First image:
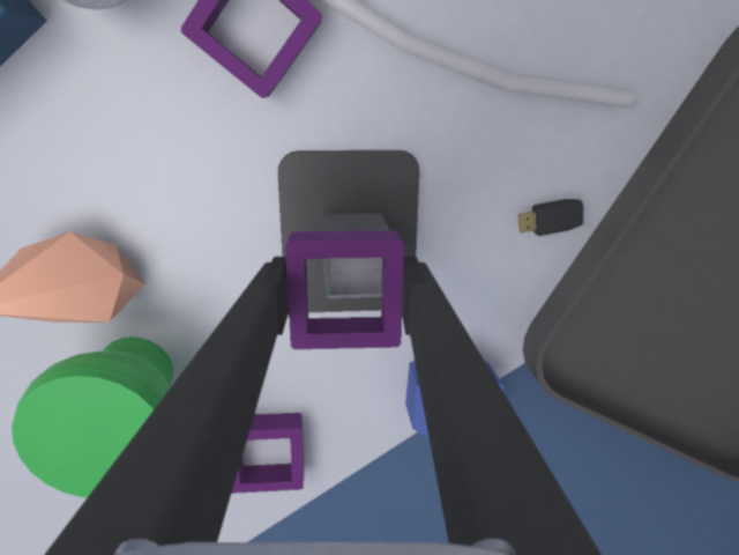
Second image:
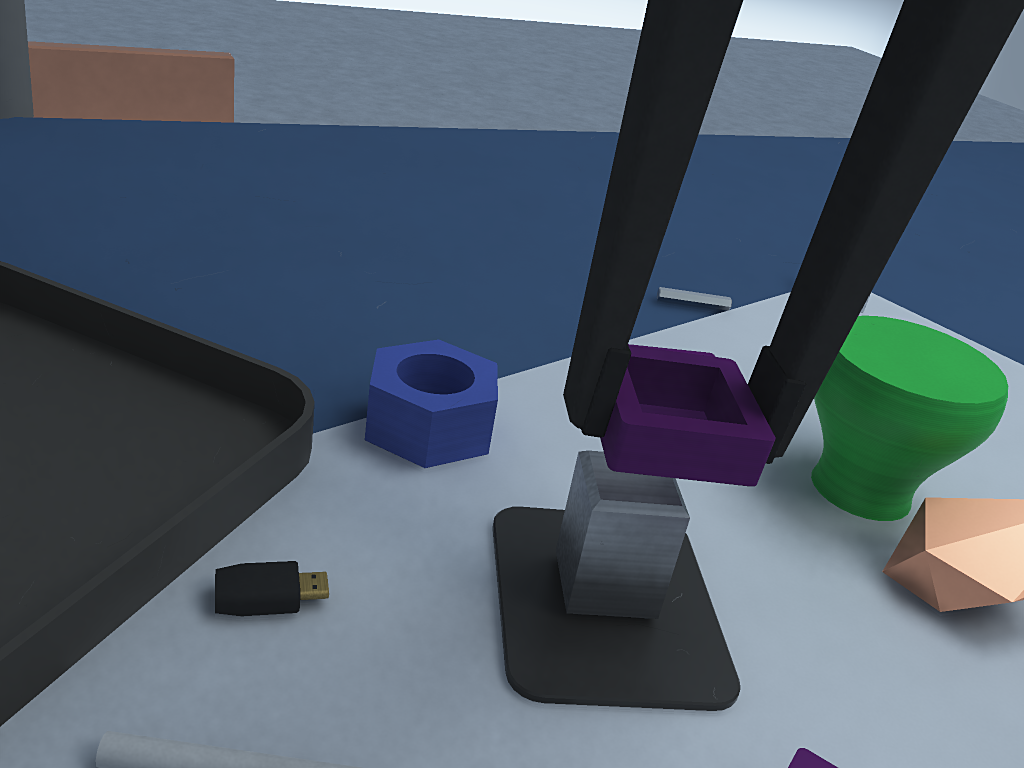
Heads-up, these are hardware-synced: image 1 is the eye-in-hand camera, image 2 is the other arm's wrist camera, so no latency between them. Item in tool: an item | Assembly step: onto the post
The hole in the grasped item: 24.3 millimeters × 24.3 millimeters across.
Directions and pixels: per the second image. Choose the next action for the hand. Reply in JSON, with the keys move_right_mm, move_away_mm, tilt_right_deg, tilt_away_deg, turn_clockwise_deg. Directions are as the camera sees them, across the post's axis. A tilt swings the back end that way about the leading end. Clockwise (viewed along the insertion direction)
{"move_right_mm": -5.0, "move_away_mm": -2.4, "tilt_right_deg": -2, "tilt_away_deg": 0, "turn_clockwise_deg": 0}
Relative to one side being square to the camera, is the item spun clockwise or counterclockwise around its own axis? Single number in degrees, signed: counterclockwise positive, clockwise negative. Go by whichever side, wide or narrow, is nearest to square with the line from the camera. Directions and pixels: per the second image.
22
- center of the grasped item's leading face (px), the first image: [344, 282]
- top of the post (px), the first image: [358, 268]
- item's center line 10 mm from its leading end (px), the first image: [345, 293]
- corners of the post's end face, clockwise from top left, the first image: [329, 241], [386, 240], [385, 293], [330, 295]
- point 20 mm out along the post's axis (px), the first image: [363, 288]
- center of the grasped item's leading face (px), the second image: [667, 434]
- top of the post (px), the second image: [634, 477]
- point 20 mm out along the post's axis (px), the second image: [652, 407]
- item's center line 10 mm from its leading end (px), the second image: [679, 399]
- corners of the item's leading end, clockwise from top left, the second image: [586, 385], [718, 402], [758, 488], [608, 471]
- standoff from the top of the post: 12.7 mm
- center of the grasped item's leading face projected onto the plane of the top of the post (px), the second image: [655, 477]
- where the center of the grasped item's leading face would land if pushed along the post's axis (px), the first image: [342, 270]
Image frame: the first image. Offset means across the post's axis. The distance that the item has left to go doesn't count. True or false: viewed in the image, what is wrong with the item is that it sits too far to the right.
False
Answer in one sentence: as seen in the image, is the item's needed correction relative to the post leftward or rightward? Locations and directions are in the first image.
Its needed correction is rightward.
